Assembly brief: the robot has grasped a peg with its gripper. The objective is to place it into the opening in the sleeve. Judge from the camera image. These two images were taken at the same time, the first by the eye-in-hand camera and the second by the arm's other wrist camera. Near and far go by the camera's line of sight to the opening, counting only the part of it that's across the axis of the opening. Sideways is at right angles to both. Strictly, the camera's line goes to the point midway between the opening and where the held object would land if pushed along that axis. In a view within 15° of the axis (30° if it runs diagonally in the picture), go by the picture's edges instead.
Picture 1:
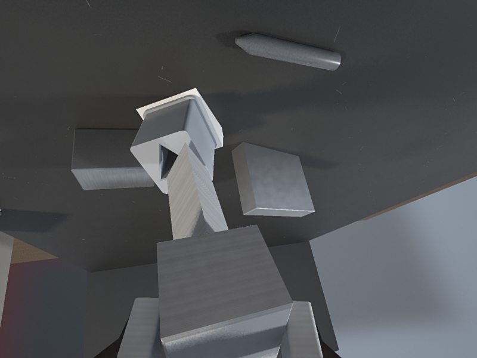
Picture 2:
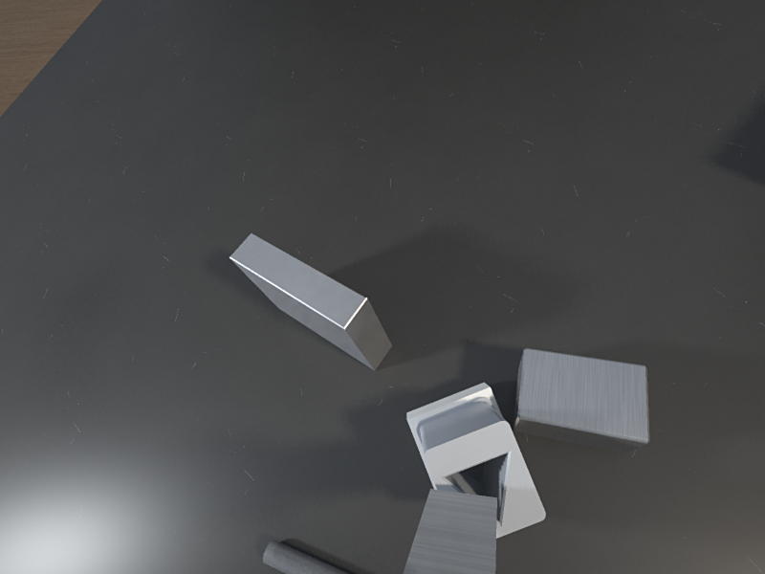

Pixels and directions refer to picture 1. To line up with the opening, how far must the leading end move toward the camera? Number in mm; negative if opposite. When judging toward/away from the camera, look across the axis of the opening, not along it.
-11.0
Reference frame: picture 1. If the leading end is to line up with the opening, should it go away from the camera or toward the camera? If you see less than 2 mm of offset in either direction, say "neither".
away
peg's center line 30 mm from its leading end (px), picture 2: [456, 556]
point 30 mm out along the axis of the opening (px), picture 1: [166, 195]
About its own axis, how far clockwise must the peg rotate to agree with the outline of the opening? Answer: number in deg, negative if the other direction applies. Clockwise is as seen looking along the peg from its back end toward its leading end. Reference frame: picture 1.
-22
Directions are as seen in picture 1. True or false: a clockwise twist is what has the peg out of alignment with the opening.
True
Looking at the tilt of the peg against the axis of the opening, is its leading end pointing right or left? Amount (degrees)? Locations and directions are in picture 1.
left, 12°
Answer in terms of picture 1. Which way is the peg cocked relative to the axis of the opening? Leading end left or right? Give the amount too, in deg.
left, 12°
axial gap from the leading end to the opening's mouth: 8.9 mm
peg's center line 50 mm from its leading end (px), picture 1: [198, 213]
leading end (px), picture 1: [187, 164]
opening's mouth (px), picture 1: [173, 165]
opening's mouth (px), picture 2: [484, 484]
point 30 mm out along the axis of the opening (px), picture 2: [499, 515]
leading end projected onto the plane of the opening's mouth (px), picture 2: [460, 502]
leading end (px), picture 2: [463, 511]
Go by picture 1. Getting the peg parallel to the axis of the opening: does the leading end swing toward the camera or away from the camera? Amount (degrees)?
toward, 10°
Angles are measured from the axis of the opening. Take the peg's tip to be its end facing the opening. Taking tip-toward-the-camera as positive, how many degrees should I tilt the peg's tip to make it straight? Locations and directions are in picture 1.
10 degrees
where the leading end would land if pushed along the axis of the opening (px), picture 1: [188, 156]
